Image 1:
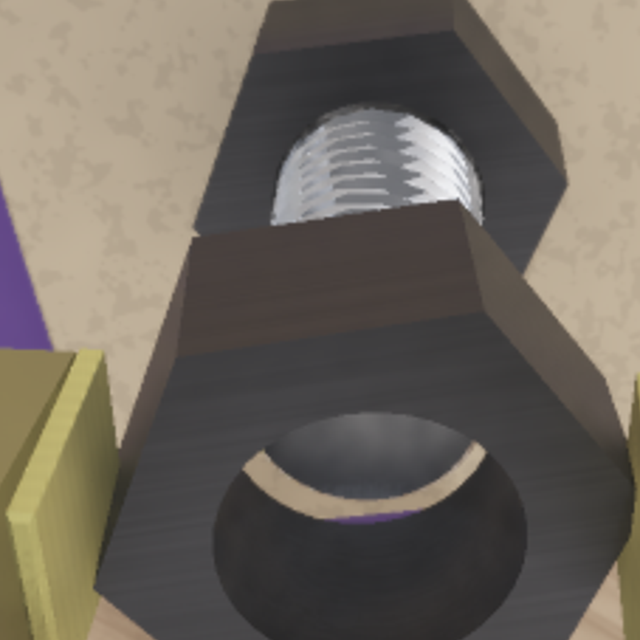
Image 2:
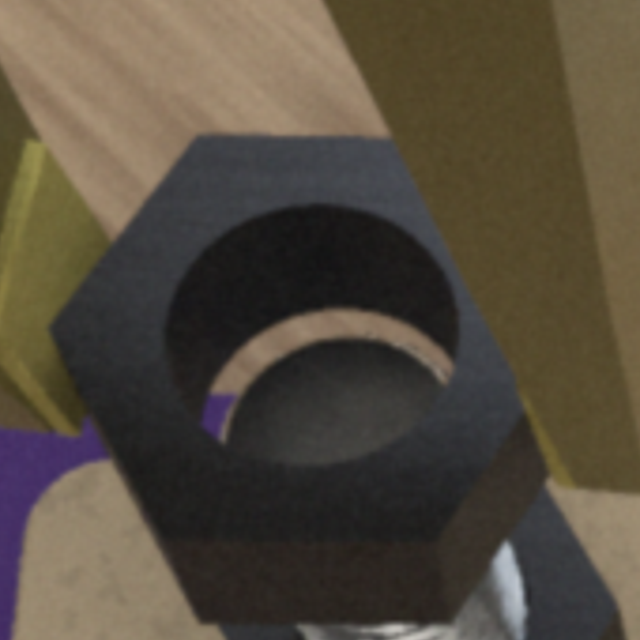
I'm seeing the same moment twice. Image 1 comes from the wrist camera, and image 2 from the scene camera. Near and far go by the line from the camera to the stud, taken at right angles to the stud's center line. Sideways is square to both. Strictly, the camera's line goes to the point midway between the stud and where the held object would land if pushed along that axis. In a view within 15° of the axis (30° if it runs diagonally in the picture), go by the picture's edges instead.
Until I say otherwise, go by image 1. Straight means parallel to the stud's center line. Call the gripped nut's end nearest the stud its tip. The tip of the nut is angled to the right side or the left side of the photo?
It is angled to the left side.
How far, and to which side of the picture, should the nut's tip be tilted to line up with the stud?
5° to the right
